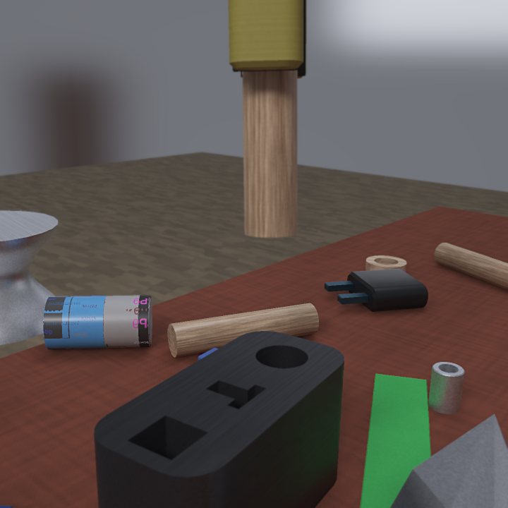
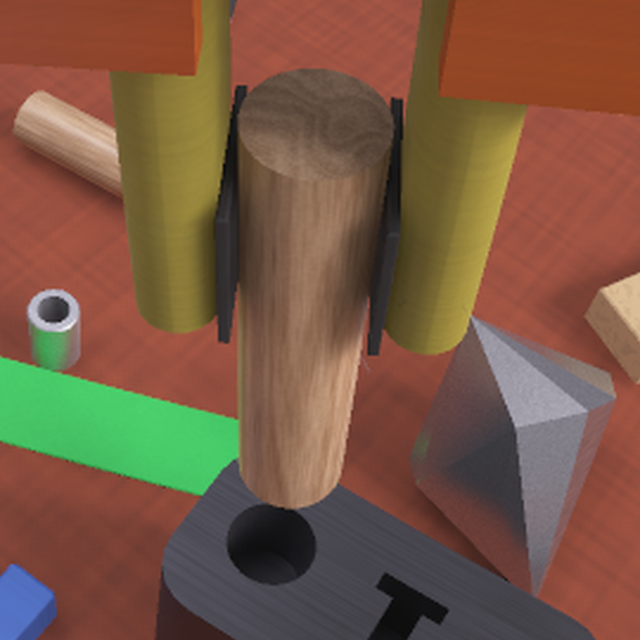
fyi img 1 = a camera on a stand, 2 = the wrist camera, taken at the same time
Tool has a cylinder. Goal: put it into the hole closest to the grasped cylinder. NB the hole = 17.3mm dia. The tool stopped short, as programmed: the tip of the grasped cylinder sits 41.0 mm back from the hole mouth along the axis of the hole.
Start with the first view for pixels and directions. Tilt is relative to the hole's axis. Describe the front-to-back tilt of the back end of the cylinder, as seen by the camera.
Leaning away from the camera
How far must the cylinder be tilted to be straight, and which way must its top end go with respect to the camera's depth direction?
6 degrees, top end toward the camera
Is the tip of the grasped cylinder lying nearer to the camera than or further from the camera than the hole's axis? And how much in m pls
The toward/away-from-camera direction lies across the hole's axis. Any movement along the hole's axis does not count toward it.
Further, 0.0019 m
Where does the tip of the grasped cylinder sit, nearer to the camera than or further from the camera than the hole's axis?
Further
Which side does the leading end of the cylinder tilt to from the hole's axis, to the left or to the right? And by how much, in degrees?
Right, 2 degrees
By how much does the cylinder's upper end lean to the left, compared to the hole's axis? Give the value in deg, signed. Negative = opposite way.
2
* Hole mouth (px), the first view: (281, 356)
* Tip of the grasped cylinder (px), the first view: (270, 233)
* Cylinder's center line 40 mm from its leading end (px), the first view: (269, 101)
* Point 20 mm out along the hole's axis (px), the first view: (283, 299)
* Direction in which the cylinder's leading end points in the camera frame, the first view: [0.01, 0.98, 0.18]
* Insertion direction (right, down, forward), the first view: [-0.02, 0.96, 0.28]
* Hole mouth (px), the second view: (271, 543)
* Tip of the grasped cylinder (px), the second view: (290, 461)
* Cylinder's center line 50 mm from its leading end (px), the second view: (304, 275)
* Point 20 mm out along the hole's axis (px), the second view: (285, 496)
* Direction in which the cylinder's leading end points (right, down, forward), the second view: [-0.03, 0.62, 0.79]
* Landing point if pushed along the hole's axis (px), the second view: (261, 565)
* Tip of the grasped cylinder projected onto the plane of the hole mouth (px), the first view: (267, 353)
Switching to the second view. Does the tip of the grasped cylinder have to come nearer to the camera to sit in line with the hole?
No
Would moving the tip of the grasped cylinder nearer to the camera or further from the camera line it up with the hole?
Further
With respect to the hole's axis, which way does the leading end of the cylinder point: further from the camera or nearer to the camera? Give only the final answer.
Further
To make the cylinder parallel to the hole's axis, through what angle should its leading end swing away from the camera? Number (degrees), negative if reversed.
-3
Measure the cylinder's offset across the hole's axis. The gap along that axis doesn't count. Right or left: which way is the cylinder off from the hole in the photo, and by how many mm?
Left, 0.8 mm
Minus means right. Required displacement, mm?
-0.8 mm
